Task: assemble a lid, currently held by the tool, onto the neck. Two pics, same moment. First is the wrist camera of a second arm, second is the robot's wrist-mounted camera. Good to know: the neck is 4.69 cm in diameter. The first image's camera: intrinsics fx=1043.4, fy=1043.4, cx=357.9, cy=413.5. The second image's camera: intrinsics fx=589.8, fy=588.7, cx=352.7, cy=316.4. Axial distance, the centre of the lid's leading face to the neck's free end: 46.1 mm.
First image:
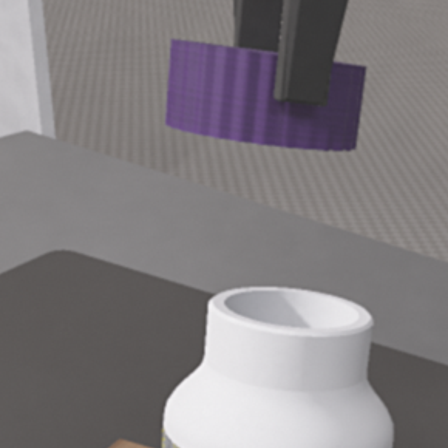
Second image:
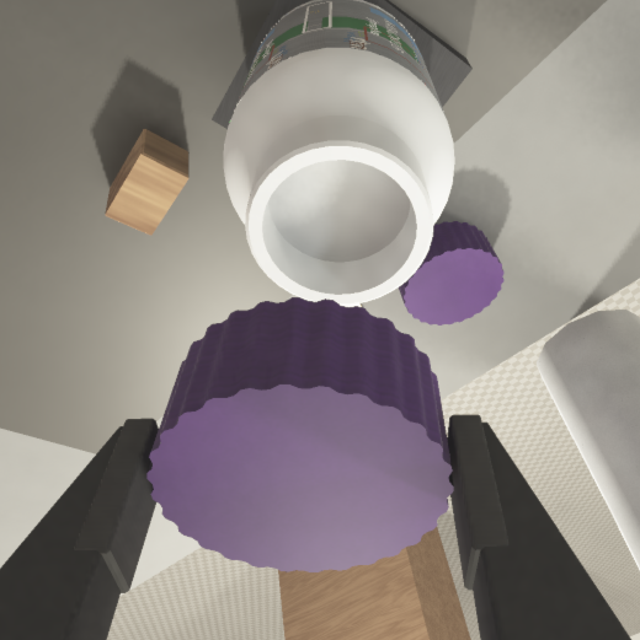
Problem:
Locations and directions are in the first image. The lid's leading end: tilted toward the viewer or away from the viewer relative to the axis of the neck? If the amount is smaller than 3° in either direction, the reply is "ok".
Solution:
ok
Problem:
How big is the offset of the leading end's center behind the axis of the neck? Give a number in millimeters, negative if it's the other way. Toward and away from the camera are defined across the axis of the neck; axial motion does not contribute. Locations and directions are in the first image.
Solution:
4
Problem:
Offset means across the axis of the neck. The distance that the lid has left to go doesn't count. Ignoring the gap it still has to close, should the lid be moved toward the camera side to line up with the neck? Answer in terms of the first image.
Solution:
Yes
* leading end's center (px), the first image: (261, 135)
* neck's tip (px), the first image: (291, 308)
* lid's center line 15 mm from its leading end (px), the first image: (267, 78)
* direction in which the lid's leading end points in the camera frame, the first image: [-0.13, 0.94, 0.32]
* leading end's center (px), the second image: (309, 402)
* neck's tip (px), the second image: (339, 232)
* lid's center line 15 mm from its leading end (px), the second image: (304, 462)
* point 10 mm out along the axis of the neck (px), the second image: (339, 254)
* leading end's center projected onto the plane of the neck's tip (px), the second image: (315, 271)
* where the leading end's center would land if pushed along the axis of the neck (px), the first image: (247, 300)
